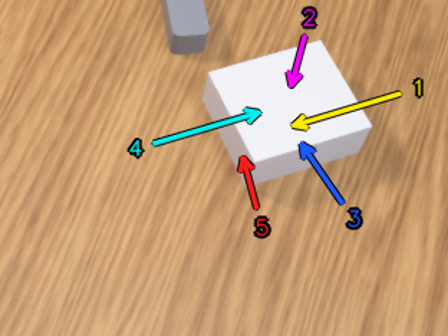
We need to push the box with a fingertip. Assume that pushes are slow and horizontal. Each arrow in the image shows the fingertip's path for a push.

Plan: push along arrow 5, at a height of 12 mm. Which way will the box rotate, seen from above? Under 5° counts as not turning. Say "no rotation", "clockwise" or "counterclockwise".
clockwise

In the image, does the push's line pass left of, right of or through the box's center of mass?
Left of it

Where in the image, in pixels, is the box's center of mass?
(283, 112)

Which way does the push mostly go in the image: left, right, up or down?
up

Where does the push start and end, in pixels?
From (256, 207) to (243, 158)
